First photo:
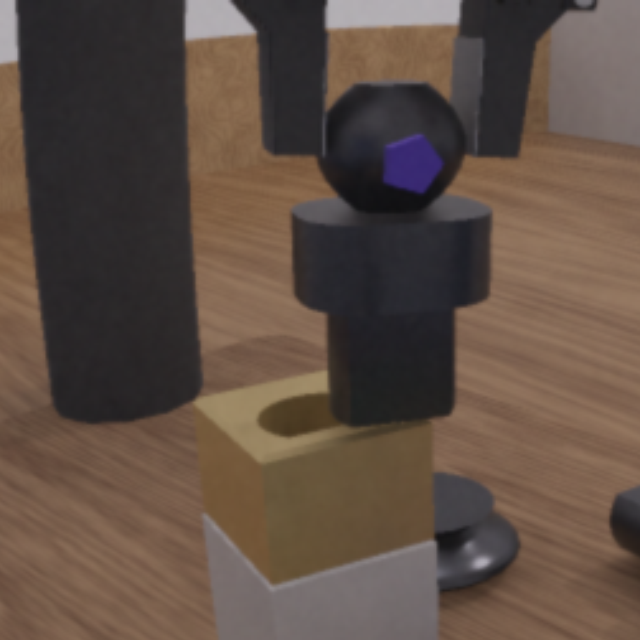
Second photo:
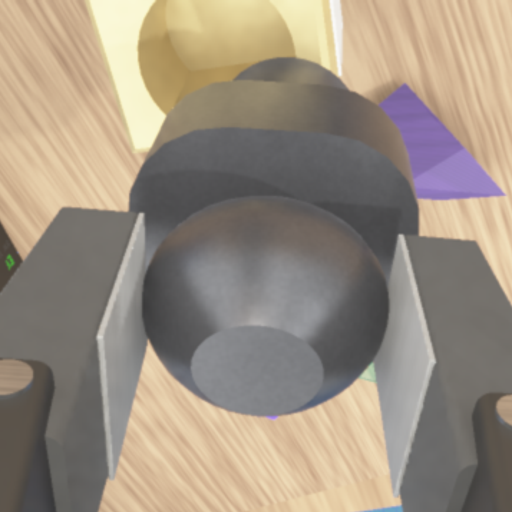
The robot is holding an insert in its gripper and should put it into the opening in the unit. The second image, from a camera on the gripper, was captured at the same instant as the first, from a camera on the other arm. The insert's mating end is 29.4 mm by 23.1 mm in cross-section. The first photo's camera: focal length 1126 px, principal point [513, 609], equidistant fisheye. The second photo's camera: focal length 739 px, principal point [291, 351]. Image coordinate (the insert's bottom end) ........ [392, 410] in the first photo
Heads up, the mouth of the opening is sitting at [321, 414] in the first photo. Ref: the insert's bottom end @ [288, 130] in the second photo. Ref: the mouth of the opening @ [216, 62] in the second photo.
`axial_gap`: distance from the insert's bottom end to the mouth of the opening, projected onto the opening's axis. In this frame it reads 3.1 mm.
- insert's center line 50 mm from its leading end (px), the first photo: [390, 198]
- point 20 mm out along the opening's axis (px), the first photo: [317, 335]
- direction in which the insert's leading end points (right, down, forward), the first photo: [-0.03, 0.86, 0.51]
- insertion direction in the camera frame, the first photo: [-0.02, 0.85, 0.52]
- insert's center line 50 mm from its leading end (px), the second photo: [271, 259]
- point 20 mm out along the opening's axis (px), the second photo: [200, 99]
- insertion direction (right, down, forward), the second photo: [0.06, -0.62, 0.78]
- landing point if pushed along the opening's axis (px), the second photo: [288, 124]
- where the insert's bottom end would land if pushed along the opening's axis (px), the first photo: [392, 423]
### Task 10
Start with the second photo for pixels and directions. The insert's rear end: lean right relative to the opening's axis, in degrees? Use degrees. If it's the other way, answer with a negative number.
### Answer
1
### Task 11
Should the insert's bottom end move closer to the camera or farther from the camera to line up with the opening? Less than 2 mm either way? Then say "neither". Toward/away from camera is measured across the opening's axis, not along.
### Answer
closer
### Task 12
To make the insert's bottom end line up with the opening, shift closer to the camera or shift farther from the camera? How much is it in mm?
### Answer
closer, 7.2 mm
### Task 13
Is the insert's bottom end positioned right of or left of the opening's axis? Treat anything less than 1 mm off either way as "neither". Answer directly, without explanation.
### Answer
right
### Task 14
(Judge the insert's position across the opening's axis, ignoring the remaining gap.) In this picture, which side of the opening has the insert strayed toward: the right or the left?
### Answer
It has strayed toward the right.
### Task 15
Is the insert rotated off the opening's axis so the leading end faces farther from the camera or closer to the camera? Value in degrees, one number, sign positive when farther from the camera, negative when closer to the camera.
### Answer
1
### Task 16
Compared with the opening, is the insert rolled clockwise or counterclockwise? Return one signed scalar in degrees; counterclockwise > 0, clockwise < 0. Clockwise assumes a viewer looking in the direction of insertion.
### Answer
-12
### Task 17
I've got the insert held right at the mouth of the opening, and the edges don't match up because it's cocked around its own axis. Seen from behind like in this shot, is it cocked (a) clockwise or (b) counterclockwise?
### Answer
a
